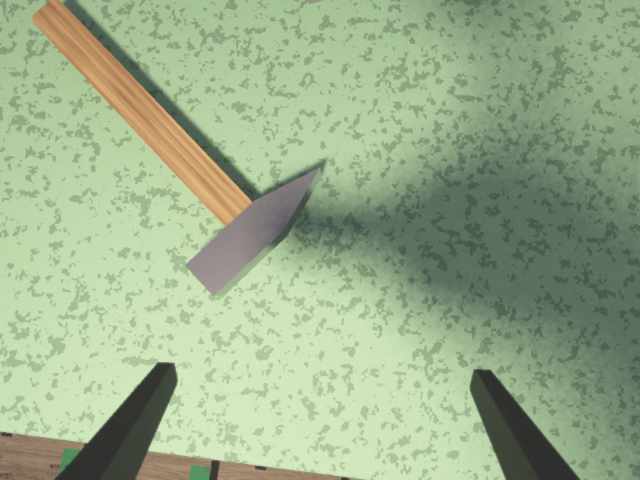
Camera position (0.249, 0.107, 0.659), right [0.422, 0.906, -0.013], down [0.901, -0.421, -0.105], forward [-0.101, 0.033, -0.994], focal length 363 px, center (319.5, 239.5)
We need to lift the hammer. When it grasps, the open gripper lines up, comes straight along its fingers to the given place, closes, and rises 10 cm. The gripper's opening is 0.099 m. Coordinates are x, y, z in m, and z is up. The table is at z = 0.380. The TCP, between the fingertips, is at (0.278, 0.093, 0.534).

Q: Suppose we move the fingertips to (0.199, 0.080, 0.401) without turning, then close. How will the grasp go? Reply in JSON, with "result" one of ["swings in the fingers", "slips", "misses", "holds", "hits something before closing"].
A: {"result": "slips"}

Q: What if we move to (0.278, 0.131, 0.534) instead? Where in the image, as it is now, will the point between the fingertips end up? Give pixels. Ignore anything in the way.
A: (425, 325)
